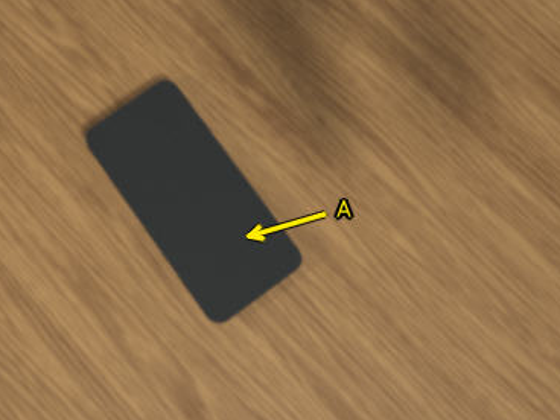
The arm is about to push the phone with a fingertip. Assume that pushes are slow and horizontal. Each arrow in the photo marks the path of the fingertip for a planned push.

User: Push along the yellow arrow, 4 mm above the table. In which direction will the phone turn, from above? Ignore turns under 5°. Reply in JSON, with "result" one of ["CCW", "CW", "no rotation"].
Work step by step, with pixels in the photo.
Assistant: The push goes from (324, 214) to (249, 236).
In the photo, it goes mostly left.
The center of mass is at (191, 197).
The push's line passes below the center of mass.
Pushing left, below the center of mass, turns it clockwise.
Answer: {"result": "CW"}
